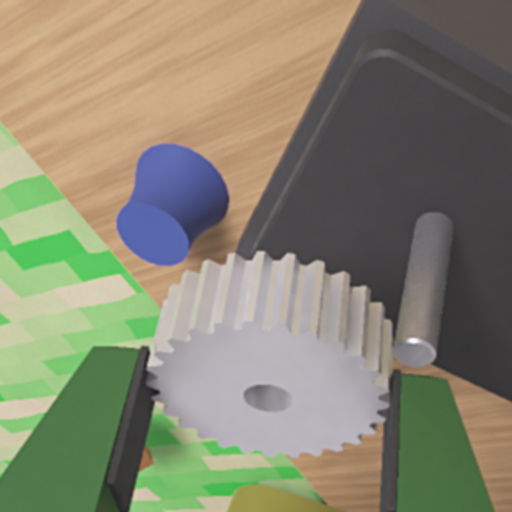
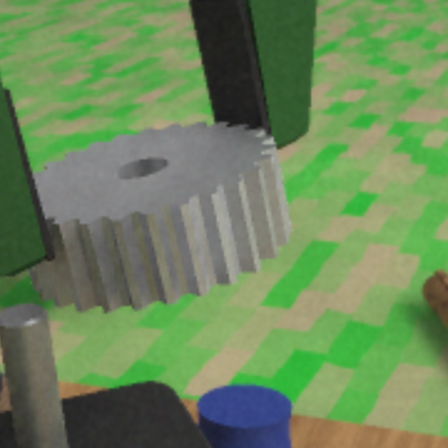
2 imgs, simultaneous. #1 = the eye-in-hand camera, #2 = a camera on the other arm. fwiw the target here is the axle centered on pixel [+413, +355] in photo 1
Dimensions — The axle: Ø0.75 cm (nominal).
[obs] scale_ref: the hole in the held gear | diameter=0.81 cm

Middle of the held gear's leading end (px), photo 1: (277, 333)
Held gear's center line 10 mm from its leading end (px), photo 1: (270, 381)
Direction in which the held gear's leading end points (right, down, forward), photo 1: [0.09, -0.85, 0.52]
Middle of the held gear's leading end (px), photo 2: (160, 250)
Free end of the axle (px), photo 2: (21, 313)
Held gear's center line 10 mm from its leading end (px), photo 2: (146, 189)
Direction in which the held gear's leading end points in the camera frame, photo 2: [0.20, 0.81, 0.55]
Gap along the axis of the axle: 2.6 mm
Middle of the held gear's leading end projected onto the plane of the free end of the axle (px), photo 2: (162, 266)
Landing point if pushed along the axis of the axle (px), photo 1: (280, 322)

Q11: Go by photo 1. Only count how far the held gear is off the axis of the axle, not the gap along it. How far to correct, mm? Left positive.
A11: -23.7 mm

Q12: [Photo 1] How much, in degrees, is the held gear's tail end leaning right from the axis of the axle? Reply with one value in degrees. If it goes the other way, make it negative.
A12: 7

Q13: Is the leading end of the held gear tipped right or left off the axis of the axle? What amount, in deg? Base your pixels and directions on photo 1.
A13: Left, 7 degrees

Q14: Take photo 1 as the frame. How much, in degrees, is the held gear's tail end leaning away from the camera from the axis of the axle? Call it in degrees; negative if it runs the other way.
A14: 3

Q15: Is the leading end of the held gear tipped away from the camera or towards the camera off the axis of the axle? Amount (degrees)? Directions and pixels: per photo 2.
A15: Away, 1 degree

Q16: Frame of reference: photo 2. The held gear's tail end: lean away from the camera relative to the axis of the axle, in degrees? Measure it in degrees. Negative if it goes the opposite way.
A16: -1

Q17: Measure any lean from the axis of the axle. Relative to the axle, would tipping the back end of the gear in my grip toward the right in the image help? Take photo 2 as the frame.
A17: Yes

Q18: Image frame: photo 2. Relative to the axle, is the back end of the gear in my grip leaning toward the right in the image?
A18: No
